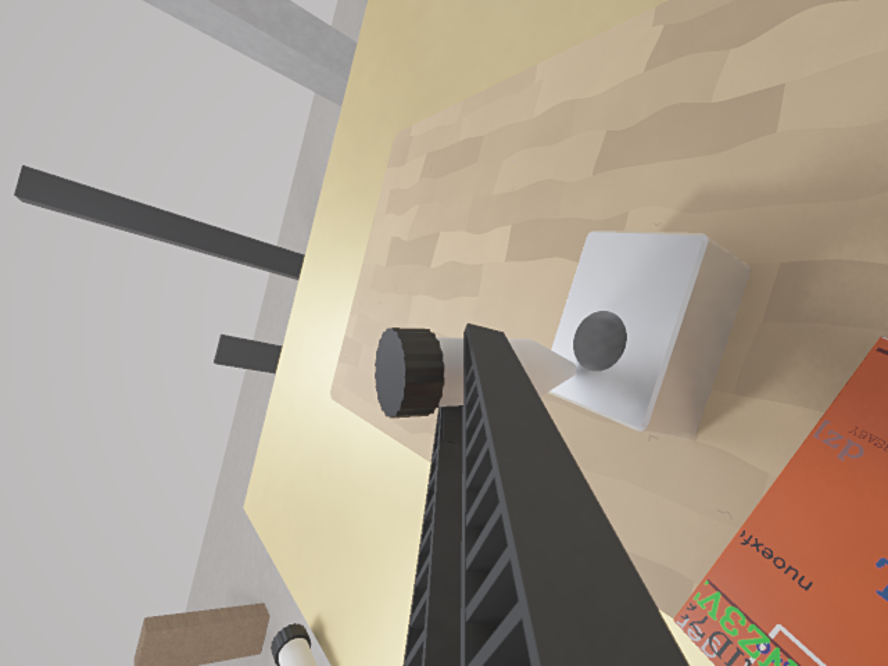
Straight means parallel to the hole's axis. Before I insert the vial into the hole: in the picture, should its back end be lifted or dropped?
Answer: Lifted
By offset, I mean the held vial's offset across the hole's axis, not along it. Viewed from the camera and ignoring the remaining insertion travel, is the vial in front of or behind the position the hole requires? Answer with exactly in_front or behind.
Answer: behind
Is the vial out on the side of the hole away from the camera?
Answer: Yes
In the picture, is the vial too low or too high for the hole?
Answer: It's too low in the picture.
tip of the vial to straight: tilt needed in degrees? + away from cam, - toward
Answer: +8°
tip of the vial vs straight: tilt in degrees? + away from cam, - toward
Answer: -8°
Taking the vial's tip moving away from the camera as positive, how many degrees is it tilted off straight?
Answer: -8°
